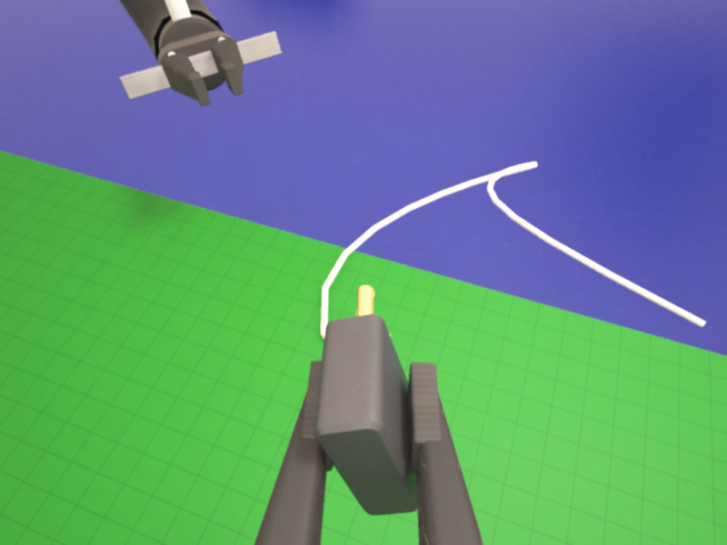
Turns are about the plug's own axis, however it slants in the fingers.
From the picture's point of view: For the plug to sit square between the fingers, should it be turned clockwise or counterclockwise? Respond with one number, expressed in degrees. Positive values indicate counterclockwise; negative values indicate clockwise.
-16
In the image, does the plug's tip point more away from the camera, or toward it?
away
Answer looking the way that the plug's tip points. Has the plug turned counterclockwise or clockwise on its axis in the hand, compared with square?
counterclockwise
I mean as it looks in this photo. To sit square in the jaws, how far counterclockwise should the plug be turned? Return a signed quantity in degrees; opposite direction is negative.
-16
